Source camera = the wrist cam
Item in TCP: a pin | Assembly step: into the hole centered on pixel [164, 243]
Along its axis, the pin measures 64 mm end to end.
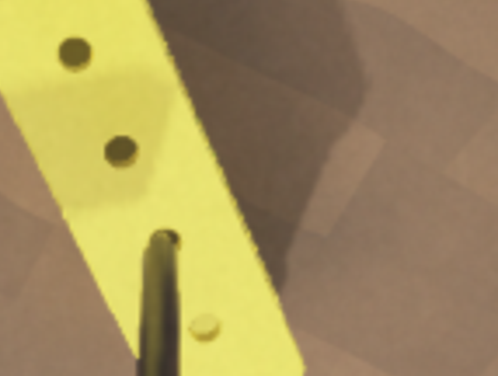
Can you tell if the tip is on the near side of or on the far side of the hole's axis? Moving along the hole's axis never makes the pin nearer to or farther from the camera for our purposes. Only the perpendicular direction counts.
Near side
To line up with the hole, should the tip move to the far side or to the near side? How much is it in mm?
Far side, 9 mm
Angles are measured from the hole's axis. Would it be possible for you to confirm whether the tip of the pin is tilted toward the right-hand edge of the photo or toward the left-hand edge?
It is tilted toward the right-hand edge.
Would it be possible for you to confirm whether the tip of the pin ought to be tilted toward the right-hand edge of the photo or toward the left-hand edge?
It ought to be tilted toward the left-hand edge.
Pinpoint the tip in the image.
(161, 233)
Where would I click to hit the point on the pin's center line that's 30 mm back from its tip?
(159, 349)
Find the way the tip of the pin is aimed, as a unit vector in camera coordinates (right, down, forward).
[0.01, -0.41, 0.91]
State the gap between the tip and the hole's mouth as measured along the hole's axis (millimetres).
18 mm
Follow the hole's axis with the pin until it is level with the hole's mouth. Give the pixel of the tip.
(150, 185)
